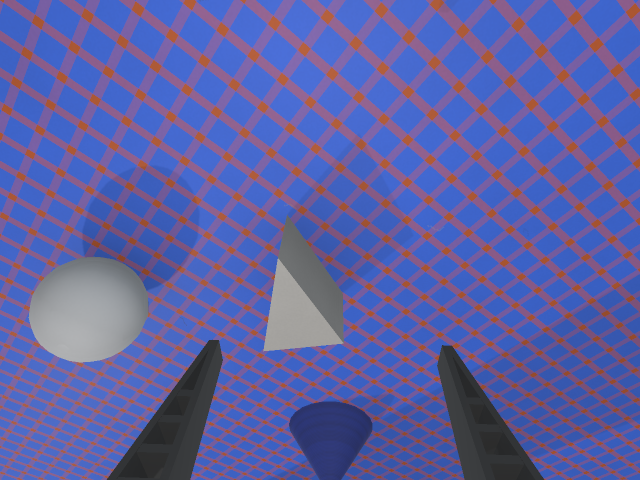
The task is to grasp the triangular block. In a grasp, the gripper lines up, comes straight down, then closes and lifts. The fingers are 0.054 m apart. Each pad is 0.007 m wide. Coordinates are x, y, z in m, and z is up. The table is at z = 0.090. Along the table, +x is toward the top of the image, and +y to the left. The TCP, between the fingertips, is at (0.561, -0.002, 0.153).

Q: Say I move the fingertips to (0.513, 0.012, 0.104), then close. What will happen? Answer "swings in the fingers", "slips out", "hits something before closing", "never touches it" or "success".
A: never touches it
